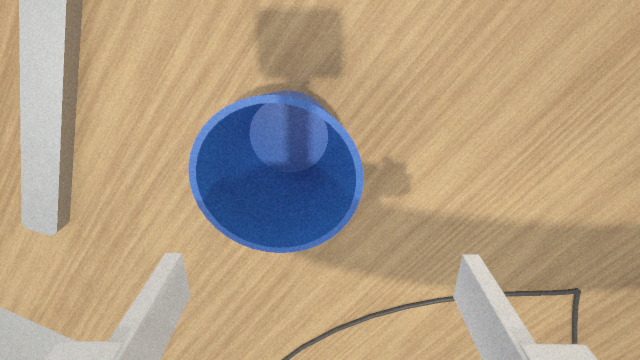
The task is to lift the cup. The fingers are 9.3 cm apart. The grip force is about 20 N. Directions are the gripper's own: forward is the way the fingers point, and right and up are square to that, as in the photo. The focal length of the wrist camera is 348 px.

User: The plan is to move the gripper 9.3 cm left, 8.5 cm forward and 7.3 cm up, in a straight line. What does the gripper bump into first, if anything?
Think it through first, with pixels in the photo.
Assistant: Path of the gripper's tip: (321, 273) to (126, 30)
Height above the table: 13.1 cm to 4.7 cm
After 10.0 cm, a finger hits the cup at (292, 106).
Answer: The cup

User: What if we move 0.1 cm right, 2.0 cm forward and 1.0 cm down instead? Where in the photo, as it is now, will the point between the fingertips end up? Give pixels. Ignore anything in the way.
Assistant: (324, 259)

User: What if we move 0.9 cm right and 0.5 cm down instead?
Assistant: (346, 284)

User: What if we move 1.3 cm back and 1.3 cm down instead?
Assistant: (321, 329)

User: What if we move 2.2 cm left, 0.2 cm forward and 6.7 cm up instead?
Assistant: (241, 69)

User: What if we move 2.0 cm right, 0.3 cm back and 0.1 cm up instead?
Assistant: (379, 277)

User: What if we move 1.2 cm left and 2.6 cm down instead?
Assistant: (288, 326)

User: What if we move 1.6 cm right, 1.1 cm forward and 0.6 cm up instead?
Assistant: (366, 239)

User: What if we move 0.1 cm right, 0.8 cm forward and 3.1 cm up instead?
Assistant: (325, 182)
